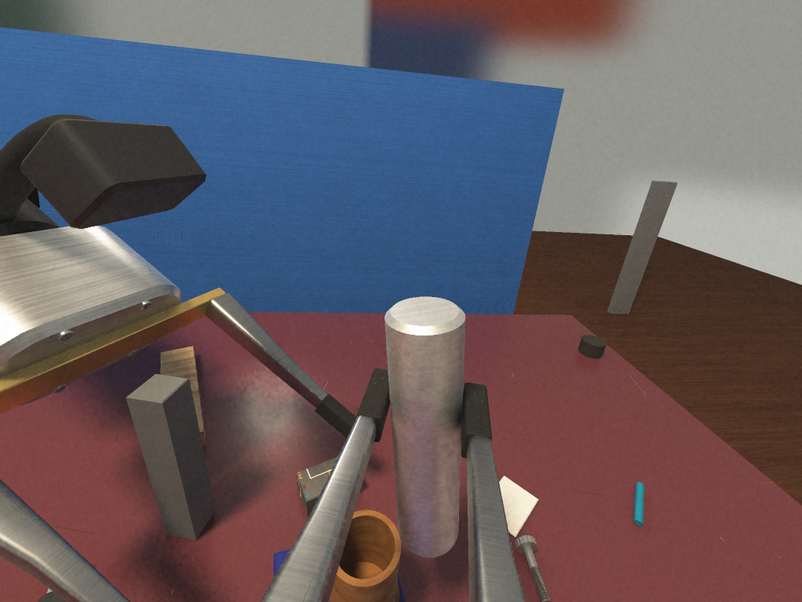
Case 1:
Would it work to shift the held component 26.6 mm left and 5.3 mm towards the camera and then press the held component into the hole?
Not yet. Swing the held component's back end 6.7 degrees right, pivoting on its tip. Then make that move, and guide it straight in.
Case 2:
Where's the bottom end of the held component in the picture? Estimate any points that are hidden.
(428, 528)
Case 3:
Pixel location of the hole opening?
(365, 544)
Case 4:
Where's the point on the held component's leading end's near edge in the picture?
(427, 555)
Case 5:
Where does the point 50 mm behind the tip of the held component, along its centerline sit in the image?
(426, 441)
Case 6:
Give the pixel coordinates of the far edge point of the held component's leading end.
(428, 505)
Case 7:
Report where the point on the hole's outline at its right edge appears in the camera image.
(394, 549)
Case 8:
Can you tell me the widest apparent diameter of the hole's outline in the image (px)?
64 px
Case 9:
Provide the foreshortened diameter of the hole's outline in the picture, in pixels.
60 px
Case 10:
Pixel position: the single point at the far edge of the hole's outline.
(370, 515)
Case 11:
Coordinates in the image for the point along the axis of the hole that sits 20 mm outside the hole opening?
(366, 514)
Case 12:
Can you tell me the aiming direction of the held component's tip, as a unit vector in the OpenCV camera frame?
[0.04, 0.92, 0.38]
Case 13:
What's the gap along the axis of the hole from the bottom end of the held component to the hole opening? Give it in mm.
9.0 mm
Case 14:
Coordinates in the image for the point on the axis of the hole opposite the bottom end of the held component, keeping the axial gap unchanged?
(365, 531)
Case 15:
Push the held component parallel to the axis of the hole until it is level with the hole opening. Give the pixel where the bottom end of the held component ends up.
(425, 541)
